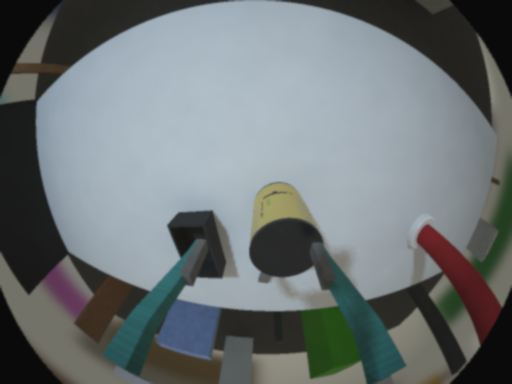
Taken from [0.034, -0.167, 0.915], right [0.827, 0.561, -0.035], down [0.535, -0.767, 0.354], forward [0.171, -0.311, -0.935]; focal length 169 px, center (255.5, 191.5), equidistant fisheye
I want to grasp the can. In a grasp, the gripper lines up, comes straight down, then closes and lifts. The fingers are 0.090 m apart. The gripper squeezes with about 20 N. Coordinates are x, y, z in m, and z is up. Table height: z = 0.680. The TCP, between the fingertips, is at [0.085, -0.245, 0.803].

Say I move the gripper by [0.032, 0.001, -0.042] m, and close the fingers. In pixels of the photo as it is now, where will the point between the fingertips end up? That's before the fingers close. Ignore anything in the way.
[283, 236]

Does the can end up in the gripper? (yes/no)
yes
